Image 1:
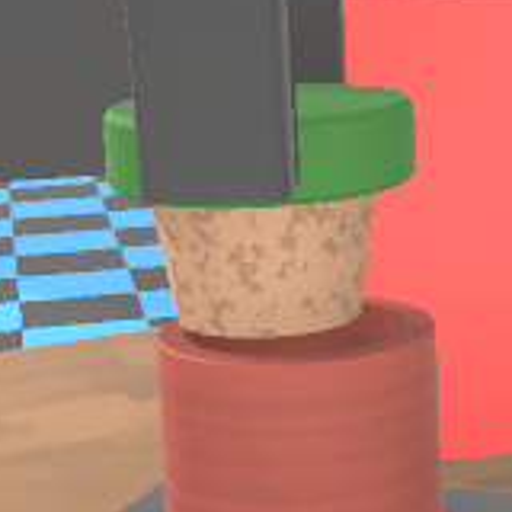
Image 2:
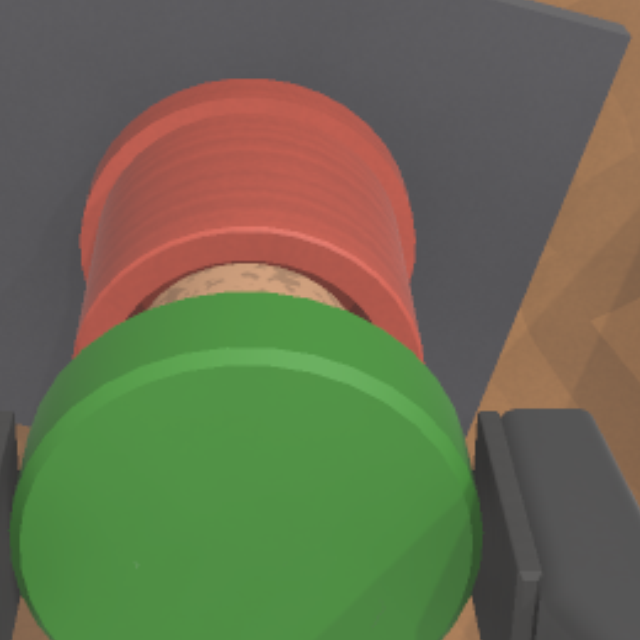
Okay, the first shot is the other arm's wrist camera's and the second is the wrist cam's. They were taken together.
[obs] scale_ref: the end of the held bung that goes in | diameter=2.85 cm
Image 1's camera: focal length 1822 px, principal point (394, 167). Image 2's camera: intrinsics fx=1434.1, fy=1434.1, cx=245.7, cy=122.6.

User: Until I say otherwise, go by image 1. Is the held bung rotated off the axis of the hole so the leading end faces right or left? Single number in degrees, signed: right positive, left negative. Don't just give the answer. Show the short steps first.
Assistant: Leading end at (269, 314)
10 mm back along its center line: (266, 239)
If it were straight, that would be at (266, 239)
The difference has a component of 0.0 px left
At about 7.7 px/mm, that's 0.0 / 7.7 = 0.0 mm
Its tail end leans asin(0.0 / 10) = 0° that way
So: 0
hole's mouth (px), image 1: (296, 326)
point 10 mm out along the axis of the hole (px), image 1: (292, 251)
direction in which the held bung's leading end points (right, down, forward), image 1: [0.04, 0.99, 0.16]
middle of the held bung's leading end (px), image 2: (246, 366)
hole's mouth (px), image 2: (248, 384)
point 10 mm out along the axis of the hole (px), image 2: (248, 443)
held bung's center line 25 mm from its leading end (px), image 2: (246, 530)
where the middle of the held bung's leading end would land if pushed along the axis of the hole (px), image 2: (246, 356)
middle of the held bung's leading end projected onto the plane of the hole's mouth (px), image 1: (270, 327)
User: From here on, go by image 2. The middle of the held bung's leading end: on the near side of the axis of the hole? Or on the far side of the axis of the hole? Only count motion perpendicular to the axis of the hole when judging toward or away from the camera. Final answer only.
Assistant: near side
